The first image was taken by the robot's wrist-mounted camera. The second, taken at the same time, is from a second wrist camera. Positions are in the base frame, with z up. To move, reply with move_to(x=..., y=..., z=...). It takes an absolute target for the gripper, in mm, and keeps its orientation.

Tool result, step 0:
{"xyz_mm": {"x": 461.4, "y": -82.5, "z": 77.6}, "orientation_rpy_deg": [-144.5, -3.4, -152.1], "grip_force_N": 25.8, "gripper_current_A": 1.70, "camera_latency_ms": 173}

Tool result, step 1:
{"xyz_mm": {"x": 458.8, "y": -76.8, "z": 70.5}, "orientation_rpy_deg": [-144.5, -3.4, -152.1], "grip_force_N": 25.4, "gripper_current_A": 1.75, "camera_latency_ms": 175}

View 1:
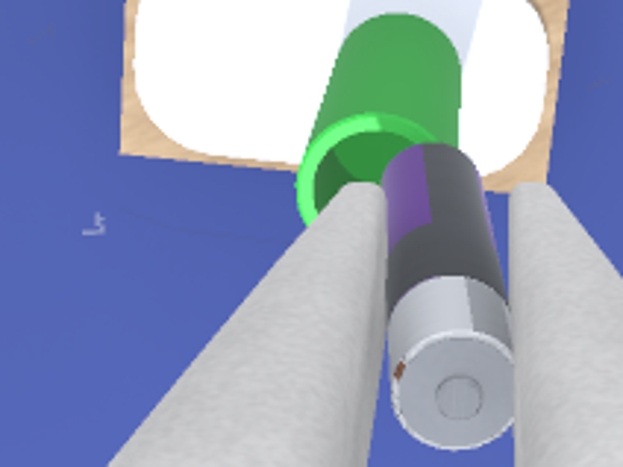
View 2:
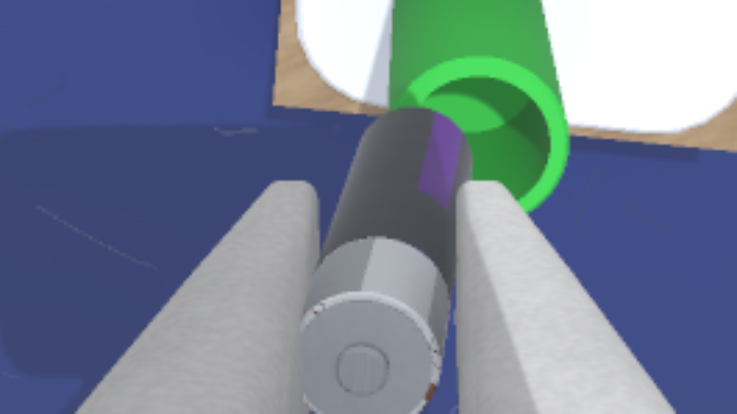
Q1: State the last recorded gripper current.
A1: 1.75 A
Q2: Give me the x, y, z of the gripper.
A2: {"x": 458.8, "y": -76.8, "z": 70.5}
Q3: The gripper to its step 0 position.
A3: move_to(x=461.4, y=-82.5, z=77.6)
